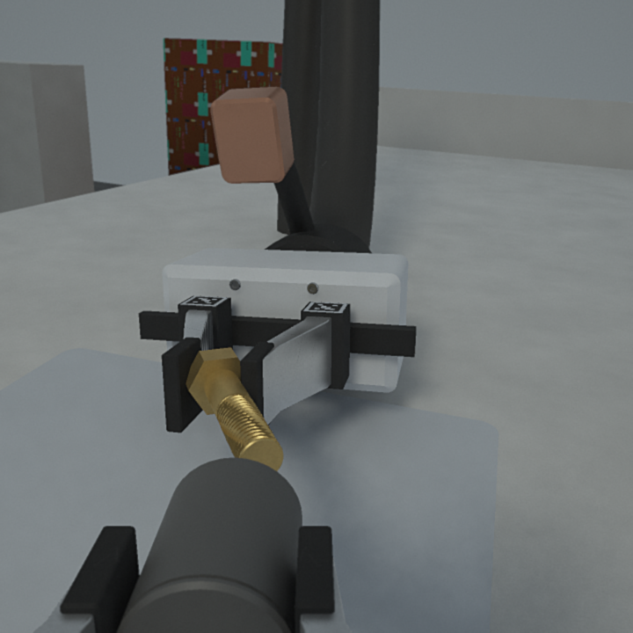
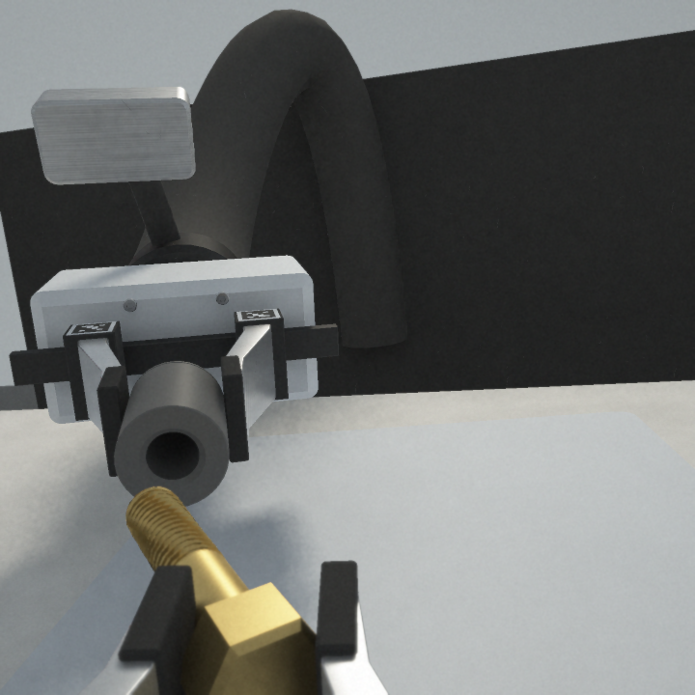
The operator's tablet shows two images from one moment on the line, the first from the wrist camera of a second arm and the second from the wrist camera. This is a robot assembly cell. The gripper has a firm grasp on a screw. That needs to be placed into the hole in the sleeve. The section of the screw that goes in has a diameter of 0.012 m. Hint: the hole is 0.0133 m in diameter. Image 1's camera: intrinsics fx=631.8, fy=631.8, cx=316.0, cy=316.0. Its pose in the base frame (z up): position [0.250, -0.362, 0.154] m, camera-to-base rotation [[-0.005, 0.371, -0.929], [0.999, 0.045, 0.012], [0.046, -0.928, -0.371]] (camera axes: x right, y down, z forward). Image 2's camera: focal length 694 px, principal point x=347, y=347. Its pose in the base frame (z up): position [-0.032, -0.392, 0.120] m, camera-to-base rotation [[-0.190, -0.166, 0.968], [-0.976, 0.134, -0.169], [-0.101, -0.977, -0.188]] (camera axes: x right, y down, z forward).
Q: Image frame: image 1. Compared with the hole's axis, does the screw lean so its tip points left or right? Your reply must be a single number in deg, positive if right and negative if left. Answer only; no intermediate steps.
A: 19
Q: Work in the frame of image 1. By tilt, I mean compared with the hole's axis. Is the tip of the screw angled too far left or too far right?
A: Too far right
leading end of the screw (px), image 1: x=261, y=460
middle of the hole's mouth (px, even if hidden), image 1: x=235, y=516
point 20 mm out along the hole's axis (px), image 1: x=246, y=469
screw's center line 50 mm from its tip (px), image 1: x=222, y=387
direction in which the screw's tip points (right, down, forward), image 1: [0.33, 0.26, -0.91]
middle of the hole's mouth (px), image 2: x=172, y=458
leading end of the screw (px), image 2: x=152, y=511
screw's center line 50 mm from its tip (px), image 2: x=241, y=642
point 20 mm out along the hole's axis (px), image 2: x=169, y=496
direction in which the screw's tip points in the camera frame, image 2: [-0.51, -0.22, 0.83]
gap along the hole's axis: 25.3 mm
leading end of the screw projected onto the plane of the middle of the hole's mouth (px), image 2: x=158, y=461
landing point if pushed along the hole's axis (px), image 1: x=252, y=518
